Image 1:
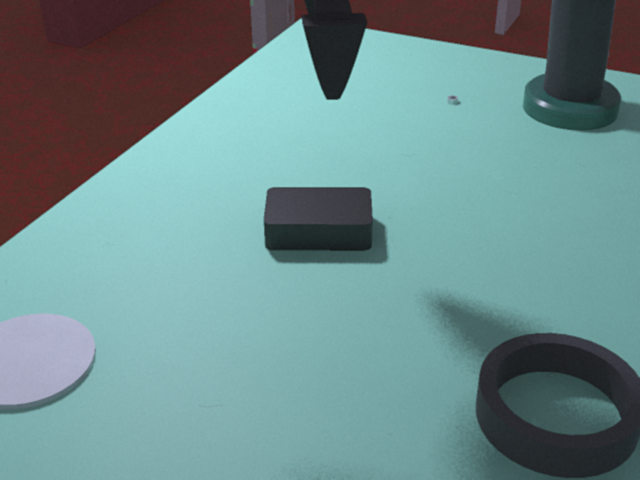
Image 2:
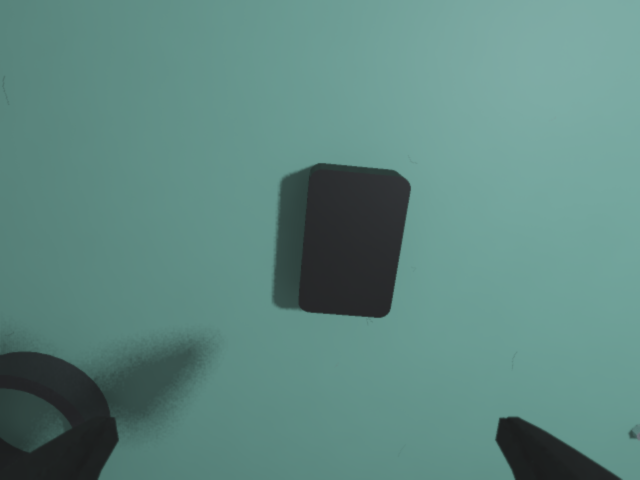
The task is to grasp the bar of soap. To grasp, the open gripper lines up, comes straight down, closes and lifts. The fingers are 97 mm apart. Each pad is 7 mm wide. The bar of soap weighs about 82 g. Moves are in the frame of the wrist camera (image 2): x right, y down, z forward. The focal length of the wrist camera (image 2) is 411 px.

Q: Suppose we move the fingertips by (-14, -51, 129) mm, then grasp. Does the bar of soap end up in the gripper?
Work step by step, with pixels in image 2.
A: Open fingertips: (205, 234) and (376, 236)
Their height above the table: 9 mm
Way in: a finger hits the bar of soap at (380, 238).
Answer: No.
